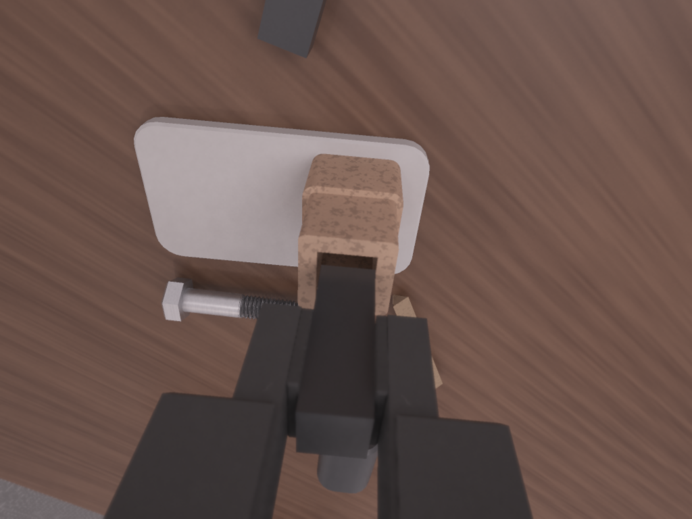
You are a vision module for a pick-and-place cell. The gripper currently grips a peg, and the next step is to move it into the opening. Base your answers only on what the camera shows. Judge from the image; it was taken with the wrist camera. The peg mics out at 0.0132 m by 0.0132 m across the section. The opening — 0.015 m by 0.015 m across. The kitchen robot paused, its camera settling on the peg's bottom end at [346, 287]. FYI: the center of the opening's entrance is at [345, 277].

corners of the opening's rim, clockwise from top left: [316, 251], [378, 257], [371, 302], [315, 296]
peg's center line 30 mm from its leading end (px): [337, 390]
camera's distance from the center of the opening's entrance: 10.9 cm
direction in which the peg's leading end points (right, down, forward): [0.06, -0.60, 0.80]
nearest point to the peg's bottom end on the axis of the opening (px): [344, 285]
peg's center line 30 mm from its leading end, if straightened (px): [336, 390]
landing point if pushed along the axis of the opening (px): [347, 280]

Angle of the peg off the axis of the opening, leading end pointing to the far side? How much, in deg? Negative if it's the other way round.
0

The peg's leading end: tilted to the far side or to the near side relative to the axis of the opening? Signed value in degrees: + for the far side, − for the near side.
0

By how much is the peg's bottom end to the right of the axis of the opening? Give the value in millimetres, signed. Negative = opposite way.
1

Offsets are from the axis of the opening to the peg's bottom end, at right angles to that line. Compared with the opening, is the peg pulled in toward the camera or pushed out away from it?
Pushed out

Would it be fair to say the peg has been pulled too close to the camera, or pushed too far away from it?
pushed
